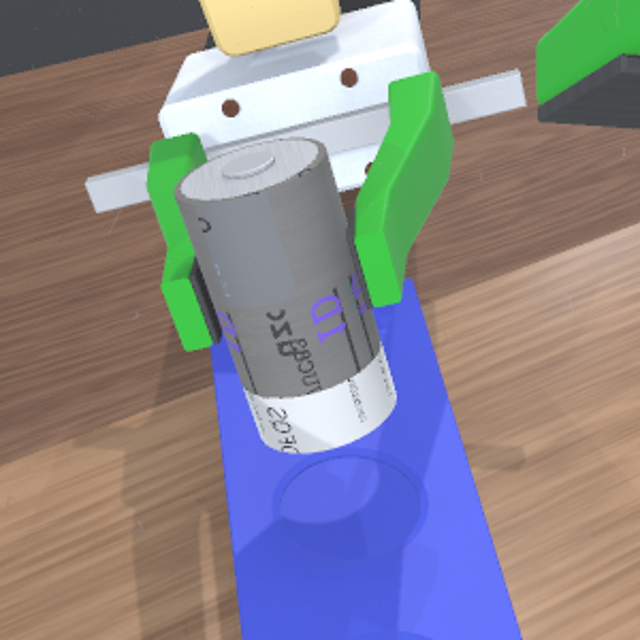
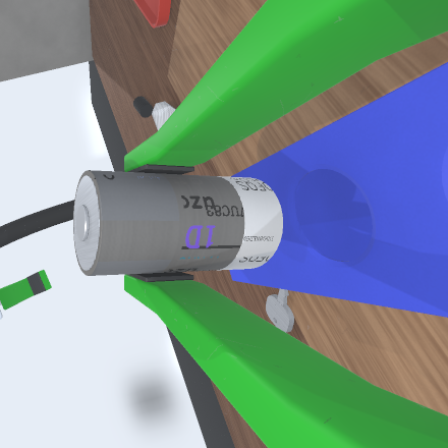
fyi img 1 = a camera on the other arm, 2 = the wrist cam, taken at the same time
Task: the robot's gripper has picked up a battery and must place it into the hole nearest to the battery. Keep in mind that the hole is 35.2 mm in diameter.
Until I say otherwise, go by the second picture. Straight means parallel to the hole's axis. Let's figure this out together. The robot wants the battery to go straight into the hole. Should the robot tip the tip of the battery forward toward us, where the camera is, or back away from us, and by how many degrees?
Forward toward us, 16 degrees.

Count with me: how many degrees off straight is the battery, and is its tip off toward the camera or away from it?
16 degrees, away from the camera.

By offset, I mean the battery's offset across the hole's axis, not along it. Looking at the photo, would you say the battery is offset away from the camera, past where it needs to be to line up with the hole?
No

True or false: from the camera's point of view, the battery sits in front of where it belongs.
True

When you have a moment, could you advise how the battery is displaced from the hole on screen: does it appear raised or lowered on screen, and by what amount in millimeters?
Raised, 4.6 mm

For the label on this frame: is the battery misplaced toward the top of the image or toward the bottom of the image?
Top

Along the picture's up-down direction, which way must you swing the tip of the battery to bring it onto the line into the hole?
Upward
